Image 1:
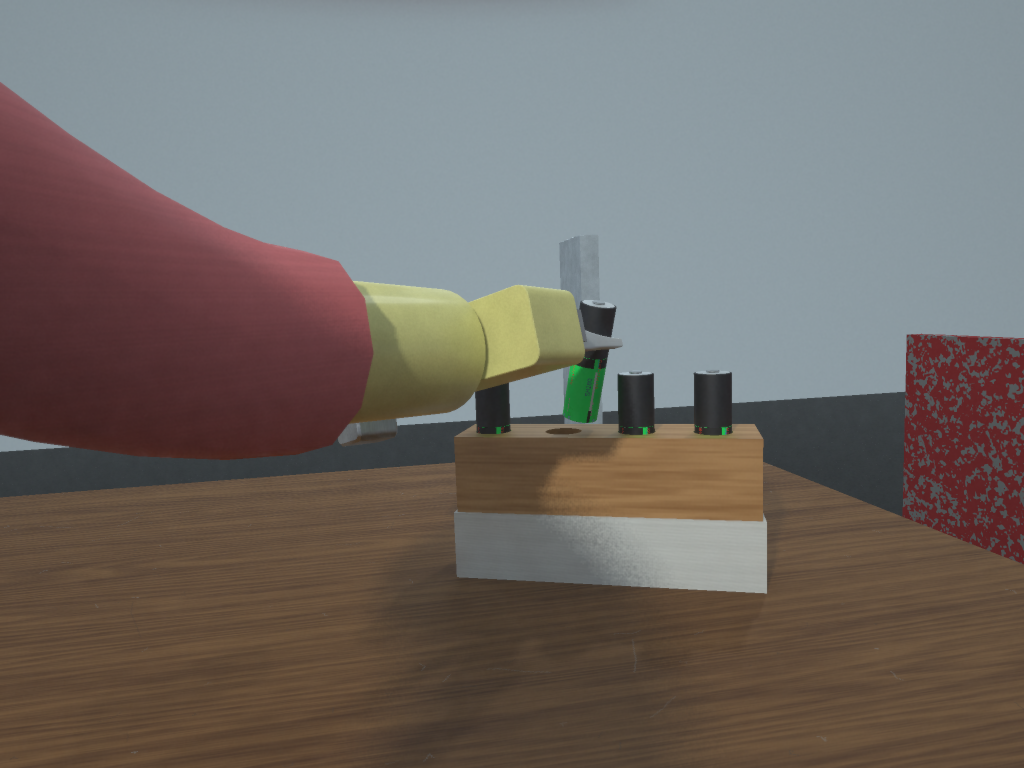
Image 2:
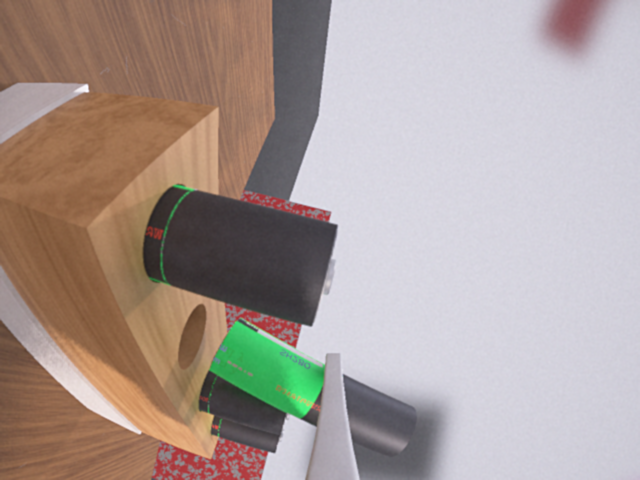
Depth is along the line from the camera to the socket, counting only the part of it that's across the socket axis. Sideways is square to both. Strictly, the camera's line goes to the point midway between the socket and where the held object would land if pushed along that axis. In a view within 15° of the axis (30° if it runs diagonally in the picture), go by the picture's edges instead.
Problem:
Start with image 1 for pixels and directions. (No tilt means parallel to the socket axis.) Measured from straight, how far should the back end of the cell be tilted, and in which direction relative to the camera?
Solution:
11°, away from the camera

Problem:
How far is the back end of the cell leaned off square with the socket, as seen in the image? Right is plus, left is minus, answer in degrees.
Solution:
10°

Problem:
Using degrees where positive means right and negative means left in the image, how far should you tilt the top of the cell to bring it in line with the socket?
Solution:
-10°

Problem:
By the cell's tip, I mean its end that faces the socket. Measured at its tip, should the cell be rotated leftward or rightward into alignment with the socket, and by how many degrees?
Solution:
Rightward, 10°

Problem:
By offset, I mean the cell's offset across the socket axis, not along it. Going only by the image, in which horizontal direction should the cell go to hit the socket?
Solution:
Leftward

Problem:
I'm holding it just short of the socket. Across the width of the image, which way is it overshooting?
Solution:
To the right.

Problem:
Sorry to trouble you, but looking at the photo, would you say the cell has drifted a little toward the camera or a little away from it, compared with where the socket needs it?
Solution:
away
